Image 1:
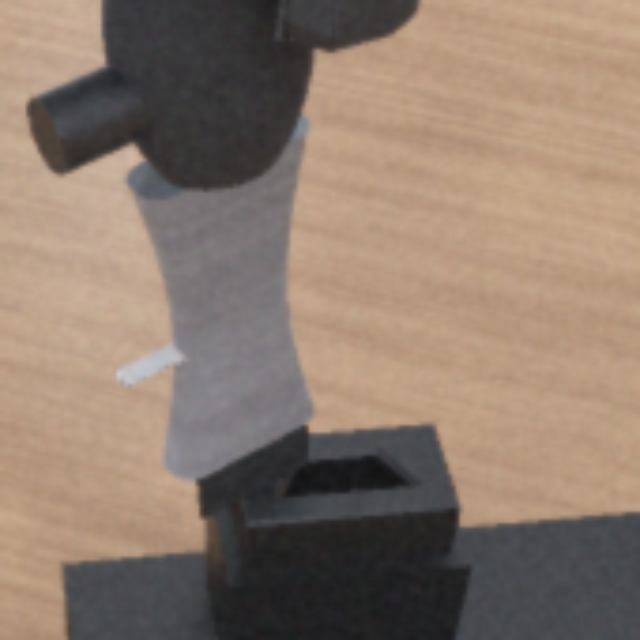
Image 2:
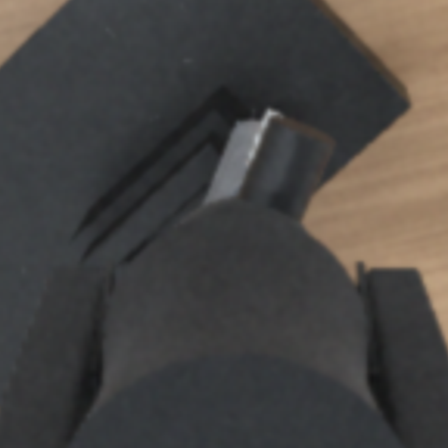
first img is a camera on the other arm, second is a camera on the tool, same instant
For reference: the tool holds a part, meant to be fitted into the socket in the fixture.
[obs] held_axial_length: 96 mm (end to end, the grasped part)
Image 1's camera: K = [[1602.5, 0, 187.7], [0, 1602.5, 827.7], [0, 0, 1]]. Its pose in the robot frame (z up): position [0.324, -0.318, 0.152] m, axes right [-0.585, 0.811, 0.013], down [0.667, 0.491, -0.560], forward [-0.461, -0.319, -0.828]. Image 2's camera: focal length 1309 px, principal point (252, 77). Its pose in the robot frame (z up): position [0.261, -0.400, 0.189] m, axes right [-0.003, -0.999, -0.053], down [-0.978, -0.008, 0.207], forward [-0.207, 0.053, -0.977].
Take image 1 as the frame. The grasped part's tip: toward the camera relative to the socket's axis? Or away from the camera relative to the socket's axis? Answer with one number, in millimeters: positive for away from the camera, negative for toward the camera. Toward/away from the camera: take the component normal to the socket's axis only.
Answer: -4
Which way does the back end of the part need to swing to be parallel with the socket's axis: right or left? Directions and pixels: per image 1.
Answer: right
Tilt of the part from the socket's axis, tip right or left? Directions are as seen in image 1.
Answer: right
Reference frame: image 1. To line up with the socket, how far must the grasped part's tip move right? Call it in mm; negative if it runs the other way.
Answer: 11
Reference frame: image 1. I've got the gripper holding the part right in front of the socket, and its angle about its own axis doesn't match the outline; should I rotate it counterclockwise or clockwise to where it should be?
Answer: Rotate it 24.5° clockwise.
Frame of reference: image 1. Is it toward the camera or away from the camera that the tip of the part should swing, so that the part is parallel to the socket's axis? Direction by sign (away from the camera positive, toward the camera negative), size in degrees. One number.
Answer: -1.7
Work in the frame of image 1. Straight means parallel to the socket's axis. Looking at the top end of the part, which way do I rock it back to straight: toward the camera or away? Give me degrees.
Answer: Away from the camera, 1.7°
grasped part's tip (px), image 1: (242, 479)
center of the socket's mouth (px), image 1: (343, 471)
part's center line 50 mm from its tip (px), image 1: (211, 54)
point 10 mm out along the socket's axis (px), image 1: (352, 402)
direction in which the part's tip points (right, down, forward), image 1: [0.08, 0.54, 0.84]
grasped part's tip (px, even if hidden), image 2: (235, 178)
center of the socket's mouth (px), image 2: (179, 241)
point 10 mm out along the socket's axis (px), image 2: (170, 267)
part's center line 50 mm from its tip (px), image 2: (235, 294)
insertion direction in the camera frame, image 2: [0.05, -0.21, 0.98]
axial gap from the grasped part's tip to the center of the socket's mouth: 1 mm
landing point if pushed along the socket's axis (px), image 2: (236, 175)
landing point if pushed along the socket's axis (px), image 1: (241, 489)
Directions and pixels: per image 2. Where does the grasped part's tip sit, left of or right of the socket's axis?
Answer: right
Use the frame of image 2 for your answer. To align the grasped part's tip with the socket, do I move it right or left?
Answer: left
